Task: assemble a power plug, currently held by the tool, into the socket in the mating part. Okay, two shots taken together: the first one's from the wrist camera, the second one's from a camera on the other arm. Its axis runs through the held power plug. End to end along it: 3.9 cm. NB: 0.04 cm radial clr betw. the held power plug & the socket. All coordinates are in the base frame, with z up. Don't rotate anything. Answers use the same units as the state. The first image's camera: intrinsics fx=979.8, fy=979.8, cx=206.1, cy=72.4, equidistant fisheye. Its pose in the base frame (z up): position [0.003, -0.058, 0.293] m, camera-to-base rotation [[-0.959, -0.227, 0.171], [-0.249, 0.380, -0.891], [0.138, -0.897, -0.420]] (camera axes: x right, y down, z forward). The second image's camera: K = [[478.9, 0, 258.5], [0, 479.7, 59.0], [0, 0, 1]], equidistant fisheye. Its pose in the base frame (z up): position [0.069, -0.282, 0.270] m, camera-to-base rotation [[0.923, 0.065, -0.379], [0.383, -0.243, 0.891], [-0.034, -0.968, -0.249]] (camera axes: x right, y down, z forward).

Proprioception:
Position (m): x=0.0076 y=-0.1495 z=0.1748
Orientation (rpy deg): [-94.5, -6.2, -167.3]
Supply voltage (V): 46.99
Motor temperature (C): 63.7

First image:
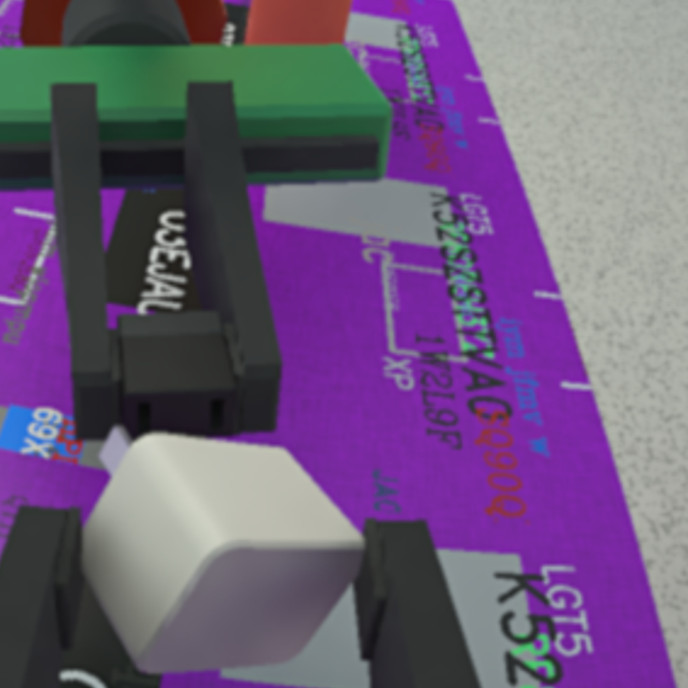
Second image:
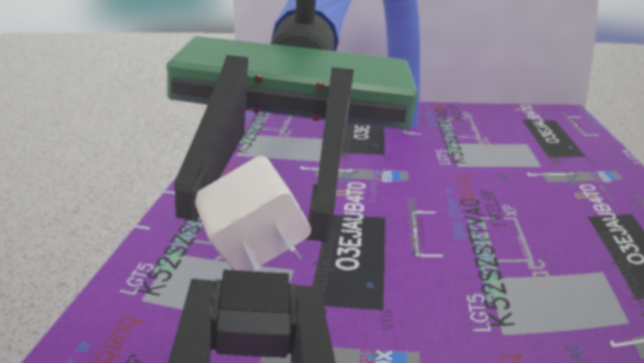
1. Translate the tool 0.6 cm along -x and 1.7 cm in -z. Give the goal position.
x=0.0016 y=-0.1495 z=0.1578
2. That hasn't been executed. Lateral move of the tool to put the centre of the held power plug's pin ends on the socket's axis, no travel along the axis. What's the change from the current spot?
x=-0.0069 y=-0.0026 z=-0.0003
